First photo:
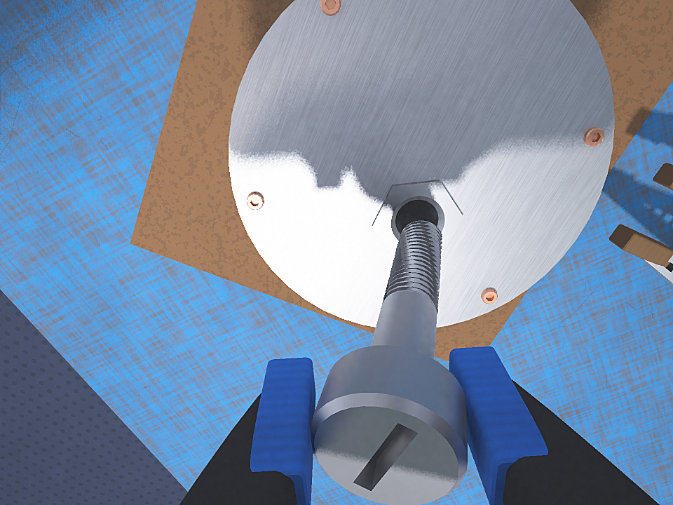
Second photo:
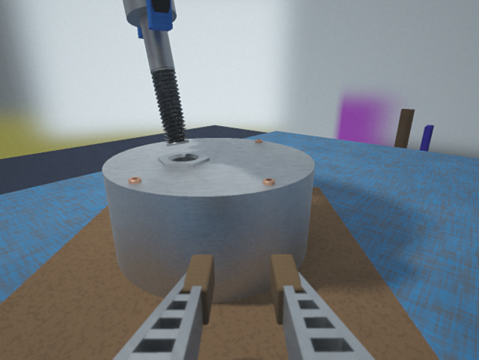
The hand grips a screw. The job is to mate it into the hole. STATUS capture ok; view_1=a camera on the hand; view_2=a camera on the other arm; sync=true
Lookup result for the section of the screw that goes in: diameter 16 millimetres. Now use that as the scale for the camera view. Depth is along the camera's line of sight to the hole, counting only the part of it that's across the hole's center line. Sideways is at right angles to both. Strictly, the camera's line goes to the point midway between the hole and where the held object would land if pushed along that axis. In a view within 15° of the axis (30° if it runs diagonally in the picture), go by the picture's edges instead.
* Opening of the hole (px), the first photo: (417, 222)
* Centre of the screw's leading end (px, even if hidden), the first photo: (421, 239)
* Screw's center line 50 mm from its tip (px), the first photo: (407, 321)
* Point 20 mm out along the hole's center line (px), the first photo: (428, 242)
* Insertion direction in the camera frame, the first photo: [-0.01, -0.40, 0.92]
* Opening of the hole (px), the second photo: (183, 157)
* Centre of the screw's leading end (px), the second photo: (177, 144)
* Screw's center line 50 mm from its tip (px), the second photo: (161, 66)
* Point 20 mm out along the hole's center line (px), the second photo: (181, 127)
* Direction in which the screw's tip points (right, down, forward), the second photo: [0.17, 0.98, 0.14]
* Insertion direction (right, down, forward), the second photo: [0.00, 0.94, 0.34]
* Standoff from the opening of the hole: 9.1 mm
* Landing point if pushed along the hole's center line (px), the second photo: (178, 157)
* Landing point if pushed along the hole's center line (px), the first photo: (417, 230)

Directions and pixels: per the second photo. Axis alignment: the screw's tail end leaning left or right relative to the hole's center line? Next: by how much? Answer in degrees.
Left, 7°

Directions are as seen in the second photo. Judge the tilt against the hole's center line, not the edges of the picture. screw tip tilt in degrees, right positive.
7

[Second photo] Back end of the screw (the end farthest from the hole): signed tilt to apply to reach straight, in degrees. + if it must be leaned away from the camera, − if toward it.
-13°

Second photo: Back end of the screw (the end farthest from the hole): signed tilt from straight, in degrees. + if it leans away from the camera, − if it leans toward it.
13°

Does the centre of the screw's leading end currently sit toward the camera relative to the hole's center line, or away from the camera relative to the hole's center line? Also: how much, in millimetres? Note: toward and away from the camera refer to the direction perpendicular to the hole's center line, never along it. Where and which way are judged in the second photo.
Toward, 0.6 mm

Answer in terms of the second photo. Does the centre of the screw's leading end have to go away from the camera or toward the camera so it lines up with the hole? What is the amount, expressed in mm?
Away, 0.6 mm

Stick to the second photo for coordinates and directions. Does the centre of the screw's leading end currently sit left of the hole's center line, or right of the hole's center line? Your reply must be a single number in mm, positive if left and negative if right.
3.3

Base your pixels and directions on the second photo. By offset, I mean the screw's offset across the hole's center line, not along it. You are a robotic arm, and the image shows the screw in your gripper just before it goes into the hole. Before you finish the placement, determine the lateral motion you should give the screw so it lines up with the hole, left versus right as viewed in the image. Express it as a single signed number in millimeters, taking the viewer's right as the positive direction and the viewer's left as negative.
+3.3 mm
